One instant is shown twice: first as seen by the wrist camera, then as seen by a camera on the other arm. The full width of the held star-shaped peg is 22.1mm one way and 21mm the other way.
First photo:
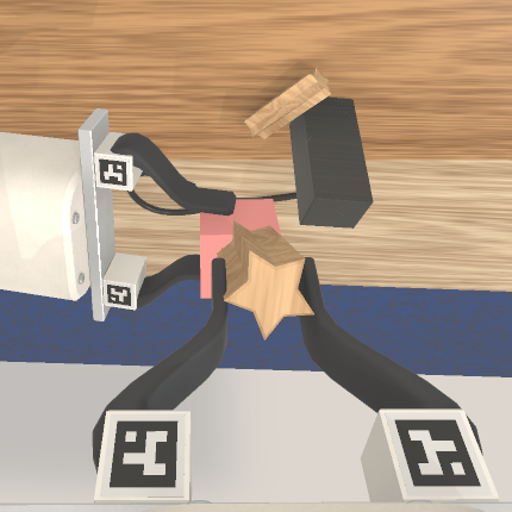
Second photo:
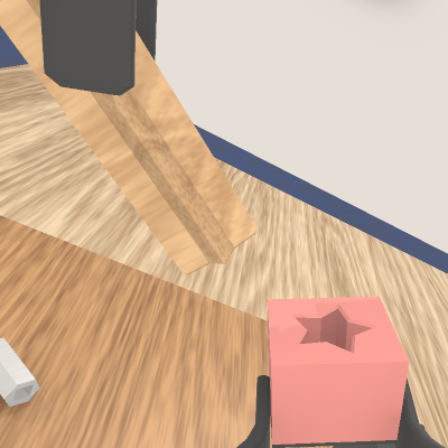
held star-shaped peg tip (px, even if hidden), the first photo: (247, 247)
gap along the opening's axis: 24.3 mm

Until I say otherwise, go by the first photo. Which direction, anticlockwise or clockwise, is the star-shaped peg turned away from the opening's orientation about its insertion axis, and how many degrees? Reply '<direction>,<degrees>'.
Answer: clockwise,9

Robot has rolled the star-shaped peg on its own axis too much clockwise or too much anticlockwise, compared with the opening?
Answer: clockwise
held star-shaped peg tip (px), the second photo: (221, 250)
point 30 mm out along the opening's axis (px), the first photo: (244, 318)
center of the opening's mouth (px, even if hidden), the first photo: (239, 267)
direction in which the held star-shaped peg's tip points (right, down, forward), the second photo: [0.48, 0.75, 0.45]
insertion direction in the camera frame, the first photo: [0.00, -0.47, 0.88]
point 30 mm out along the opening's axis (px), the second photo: (336, 227)

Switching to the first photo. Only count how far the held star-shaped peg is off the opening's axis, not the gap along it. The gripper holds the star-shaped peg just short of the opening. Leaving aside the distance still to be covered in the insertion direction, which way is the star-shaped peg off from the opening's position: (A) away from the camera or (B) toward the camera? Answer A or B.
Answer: B

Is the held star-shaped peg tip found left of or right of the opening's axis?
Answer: right

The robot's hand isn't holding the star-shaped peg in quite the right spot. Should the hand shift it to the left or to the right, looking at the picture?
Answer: It should shift it to the left.
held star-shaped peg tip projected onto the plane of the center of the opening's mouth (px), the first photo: (242, 210)
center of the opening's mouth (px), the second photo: (331, 327)

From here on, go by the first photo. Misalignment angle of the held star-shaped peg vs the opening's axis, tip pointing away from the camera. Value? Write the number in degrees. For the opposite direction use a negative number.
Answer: +28

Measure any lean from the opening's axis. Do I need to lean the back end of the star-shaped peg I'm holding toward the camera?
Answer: No.
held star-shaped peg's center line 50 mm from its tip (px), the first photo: (263, 277)
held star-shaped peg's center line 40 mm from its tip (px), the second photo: (125, 107)
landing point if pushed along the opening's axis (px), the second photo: (226, 329)
